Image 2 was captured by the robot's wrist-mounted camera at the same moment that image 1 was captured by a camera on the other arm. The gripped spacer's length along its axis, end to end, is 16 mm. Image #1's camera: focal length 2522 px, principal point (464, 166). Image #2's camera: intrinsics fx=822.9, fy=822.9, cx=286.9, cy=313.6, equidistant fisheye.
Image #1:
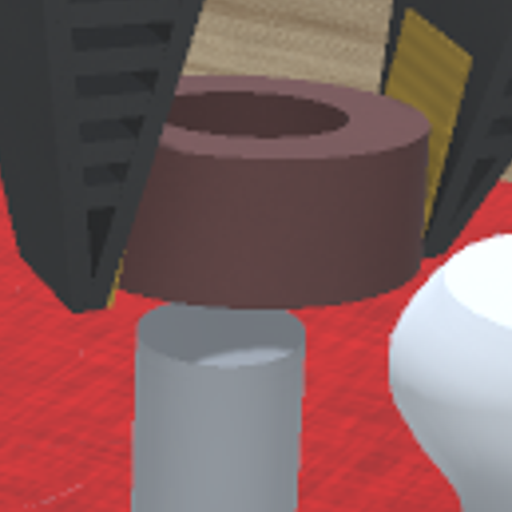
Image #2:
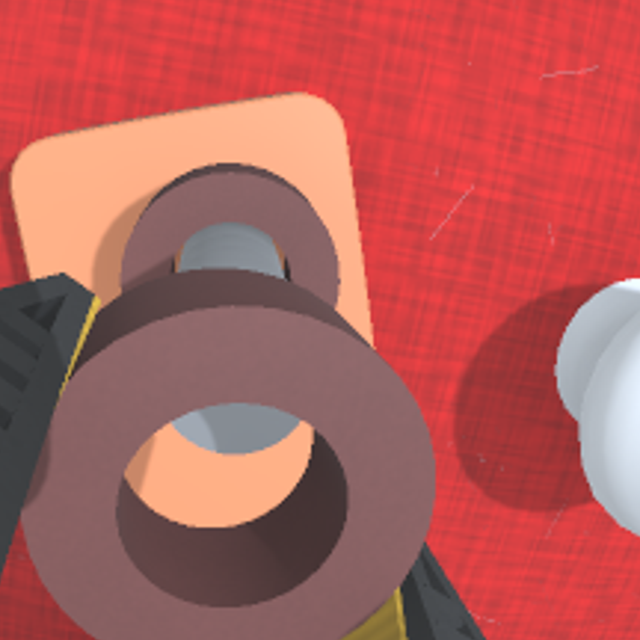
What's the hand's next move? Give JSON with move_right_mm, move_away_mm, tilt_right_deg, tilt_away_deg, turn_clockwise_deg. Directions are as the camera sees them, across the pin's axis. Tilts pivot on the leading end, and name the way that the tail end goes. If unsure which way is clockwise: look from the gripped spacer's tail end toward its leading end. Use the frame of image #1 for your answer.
{"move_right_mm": -1.9, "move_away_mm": 2.9, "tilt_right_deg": 0, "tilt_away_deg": -6, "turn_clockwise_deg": 0}
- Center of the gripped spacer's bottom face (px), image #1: (242, 256)
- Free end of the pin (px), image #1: (221, 330)
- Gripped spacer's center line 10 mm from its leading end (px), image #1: (247, 165)
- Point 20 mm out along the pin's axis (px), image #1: (228, 158)
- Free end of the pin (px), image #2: (235, 384)
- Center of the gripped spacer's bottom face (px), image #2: (216, 442)
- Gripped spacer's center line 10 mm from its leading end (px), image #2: (226, 484)
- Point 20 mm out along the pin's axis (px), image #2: (239, 462)
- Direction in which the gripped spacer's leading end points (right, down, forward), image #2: [-0.18, -0.26, 0.95]
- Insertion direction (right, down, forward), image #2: [-0.08, -0.29, 0.95]
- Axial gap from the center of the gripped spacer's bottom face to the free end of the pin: 10 mm
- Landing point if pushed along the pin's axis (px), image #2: (216, 405)
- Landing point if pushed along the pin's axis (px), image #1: (238, 342)
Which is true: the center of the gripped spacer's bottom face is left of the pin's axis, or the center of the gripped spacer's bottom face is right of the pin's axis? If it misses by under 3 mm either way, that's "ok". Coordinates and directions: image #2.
ok
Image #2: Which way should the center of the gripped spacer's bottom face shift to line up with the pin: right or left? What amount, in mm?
2 mm right
